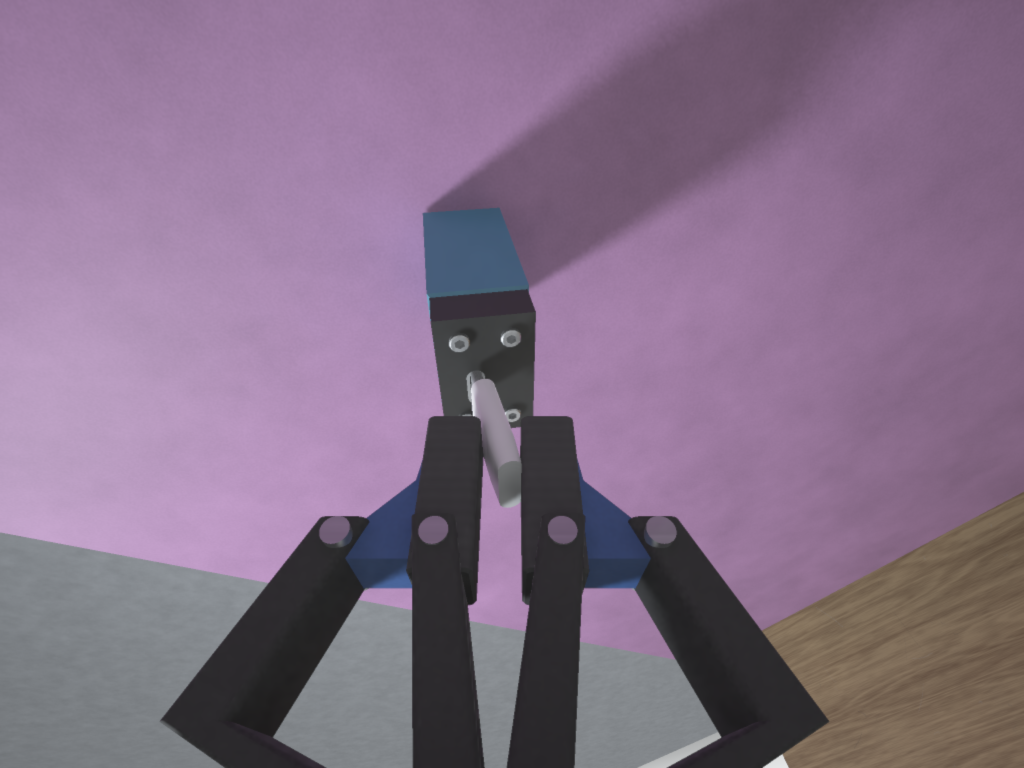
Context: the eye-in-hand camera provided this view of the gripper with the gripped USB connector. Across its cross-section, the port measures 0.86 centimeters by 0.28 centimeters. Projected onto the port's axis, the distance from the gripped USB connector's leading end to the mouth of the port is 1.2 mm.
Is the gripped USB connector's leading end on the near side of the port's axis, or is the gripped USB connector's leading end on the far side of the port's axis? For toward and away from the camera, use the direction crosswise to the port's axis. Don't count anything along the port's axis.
Near side
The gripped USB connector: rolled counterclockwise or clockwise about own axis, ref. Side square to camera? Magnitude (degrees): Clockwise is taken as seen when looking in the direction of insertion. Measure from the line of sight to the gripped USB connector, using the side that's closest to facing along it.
11° clockwise
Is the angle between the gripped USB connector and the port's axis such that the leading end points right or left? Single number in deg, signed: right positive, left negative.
-6
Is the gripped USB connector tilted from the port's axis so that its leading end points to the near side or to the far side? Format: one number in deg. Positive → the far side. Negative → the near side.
-1
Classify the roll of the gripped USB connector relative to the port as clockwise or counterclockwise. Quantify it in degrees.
0°
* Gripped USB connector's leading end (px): (476, 383)
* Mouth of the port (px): (476, 387)
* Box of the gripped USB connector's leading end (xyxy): [470, 369, 482, 397]
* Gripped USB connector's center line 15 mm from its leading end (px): (491, 429)
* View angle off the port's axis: 41°
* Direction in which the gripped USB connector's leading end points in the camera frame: [-0.26, -0.62, 0.74]
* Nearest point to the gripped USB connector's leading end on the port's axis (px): (477, 390)
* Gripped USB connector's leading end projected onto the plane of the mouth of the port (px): (476, 380)
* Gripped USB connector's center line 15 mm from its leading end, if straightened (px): (484, 430)
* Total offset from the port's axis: 2 mm
